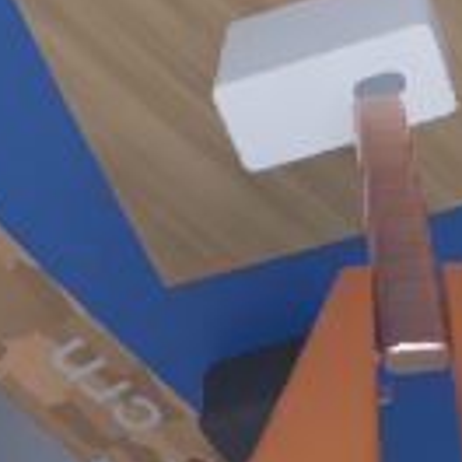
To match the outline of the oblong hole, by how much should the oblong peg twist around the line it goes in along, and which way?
Anticlockwise, 17°.

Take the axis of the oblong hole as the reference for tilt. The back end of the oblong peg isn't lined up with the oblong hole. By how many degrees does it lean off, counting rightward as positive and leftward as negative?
+3°

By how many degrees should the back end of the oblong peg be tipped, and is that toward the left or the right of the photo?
3°, toward the left.

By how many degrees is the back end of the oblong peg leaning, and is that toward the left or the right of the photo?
3°, toward the right.
